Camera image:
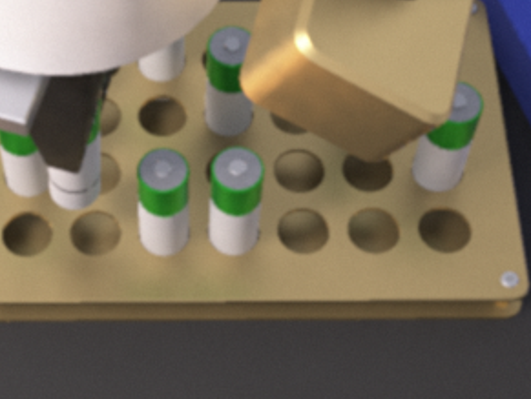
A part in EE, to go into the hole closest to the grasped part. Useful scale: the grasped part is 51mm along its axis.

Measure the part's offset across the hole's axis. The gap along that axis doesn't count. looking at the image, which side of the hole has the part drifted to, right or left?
left
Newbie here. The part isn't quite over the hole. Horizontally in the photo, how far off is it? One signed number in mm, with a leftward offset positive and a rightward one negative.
+4 mm
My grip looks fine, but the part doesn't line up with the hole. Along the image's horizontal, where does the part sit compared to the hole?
To the left of it.
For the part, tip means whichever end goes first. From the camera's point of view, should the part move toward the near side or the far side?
Toward the near side.
